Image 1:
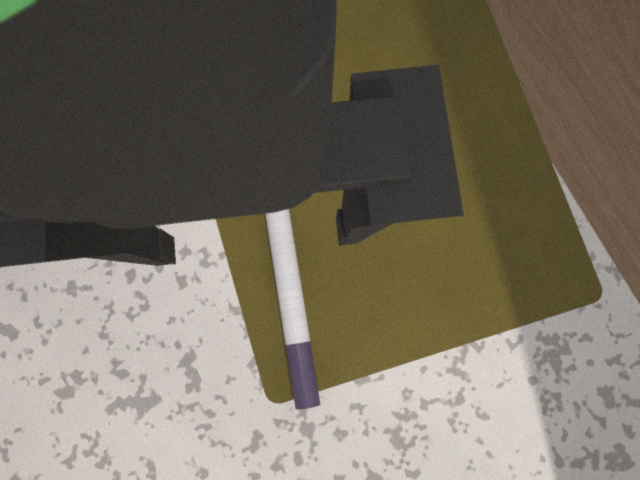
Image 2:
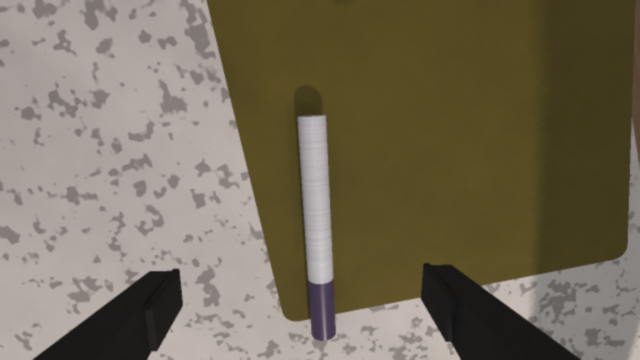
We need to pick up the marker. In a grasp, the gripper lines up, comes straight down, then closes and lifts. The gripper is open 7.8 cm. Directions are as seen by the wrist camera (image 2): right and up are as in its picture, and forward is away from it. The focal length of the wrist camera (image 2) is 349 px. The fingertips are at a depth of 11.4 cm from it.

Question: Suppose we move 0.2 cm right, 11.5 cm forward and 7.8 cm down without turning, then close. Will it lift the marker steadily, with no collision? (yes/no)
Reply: no

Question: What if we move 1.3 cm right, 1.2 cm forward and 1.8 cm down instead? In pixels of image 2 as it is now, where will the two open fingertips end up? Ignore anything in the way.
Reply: [232, 327] and [448, 320]

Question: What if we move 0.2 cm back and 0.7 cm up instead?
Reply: [179, 266] and [423, 261]

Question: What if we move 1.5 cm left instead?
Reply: [135, 286] and [376, 280]

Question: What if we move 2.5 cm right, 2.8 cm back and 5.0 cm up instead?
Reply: [240, 112] and [554, 112]

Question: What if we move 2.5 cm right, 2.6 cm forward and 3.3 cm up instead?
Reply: [272, 182] and [465, 181]

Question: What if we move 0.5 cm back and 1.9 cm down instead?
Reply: [175, 353] and [425, 345]

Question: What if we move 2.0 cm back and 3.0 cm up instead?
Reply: [152, 197] and [442, 193]
